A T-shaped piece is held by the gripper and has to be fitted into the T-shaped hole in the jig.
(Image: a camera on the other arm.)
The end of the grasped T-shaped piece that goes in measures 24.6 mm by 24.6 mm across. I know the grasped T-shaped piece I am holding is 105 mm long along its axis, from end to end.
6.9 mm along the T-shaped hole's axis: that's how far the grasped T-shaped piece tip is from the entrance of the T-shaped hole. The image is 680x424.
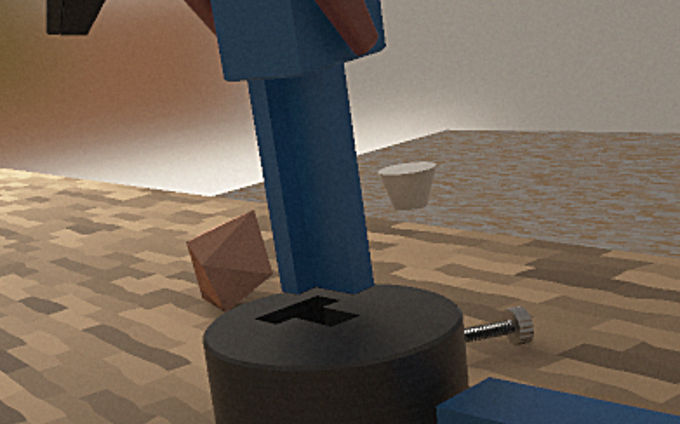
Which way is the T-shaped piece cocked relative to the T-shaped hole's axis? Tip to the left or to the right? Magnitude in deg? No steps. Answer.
right, 1.5°
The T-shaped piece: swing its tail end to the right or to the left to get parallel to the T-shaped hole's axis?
right
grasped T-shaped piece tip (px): [335, 285]
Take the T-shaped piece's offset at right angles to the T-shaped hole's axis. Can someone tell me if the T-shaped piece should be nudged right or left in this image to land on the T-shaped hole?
It should be nudged left.
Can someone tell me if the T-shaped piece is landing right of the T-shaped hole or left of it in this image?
It's landing right of it.
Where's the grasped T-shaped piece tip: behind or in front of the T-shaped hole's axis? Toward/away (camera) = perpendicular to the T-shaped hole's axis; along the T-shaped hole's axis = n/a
behind
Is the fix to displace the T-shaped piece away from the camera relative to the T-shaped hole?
No
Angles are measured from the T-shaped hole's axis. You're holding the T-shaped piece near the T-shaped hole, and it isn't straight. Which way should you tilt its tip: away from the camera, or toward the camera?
toward
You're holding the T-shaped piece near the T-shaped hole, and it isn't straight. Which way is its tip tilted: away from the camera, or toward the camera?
away
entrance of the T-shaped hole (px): [315, 313]
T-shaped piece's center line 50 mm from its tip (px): [313, 138]
